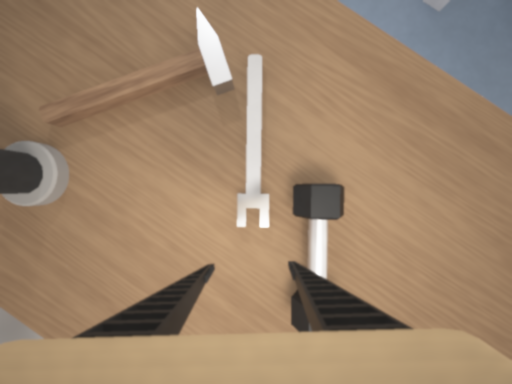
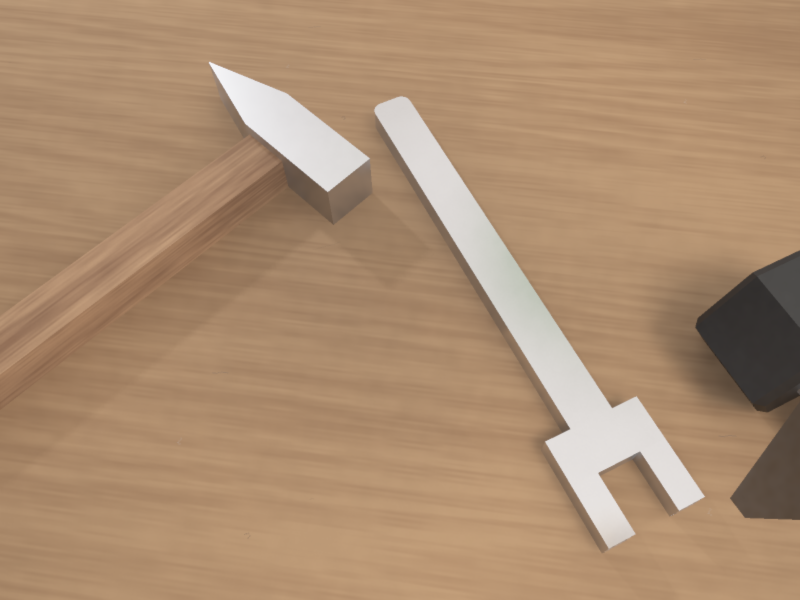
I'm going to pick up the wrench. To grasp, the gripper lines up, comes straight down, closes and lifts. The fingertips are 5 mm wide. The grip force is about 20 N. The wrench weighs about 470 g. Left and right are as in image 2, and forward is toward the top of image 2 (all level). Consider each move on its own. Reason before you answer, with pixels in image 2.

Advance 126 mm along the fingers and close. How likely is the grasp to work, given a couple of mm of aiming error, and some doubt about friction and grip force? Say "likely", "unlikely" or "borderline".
Open fingertips: (614, 577) and (732, 501)
Their height above the table: 7 mm
Way in: clear.
Between the pads: nothing. They close 4 mm to the side of it.
Answer: unlikely

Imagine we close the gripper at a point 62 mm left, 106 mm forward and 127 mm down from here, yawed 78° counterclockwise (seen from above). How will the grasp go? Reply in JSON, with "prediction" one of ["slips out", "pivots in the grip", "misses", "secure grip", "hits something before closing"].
Open fingertips: (471, 243) and (514, 348)
Their height above the table: 6 mm
Way in: a finger hits the wrench at (476, 235).
Answer: {"prediction": "hits something before closing"}

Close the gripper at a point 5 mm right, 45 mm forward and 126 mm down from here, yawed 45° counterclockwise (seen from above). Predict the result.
Open fingertips: (658, 489) and (674, 361)
Their height above the table: 7 mm
Way in: a finger hits the dumbbell at (698, 330).
Answer: A finger hits the dumbbell on the way in.

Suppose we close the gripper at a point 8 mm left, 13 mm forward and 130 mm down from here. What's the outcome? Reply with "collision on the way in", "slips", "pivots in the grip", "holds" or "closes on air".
Open fingertips: (587, 542) and (702, 470)
Their height above the table: 3 mm
Way in: clear.
The fingers overlap it by 8 mm from their tips.
Width at the pads: 42 mm
Once gripped, the pads press on it head-on.
Weight: about 470 g
Center of mass: (512, 303), 99 mm horizontally from the middle of where it's gripped
That's more twist than the pads can resist.
Answer: pivots in the grip

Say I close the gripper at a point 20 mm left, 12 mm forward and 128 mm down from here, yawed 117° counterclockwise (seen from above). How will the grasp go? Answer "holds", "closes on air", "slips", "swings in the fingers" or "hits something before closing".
Open fingertips: (551, 468) and (684, 550)
Their height above the table: 5 mm
Way in: a finger hits the wrench at (556, 459).
Answer: hits something before closing

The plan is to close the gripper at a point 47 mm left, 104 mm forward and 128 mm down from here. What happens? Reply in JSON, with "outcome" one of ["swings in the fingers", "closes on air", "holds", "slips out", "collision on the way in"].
Open fingertips: (471, 325) and (576, 270)
Their height above the table: 5 mm
Way in: clear.
The fingers overlap it by 6 mm from their tips.
Width at the pads: 19 mm
Once gripped, the pads press on it head-on.
Weight: about 470 g
Center of mass: (512, 303), 1 mm horizontally from the middle of where it's gripped
The pads can hold that.
Answer: {"outcome": "holds"}
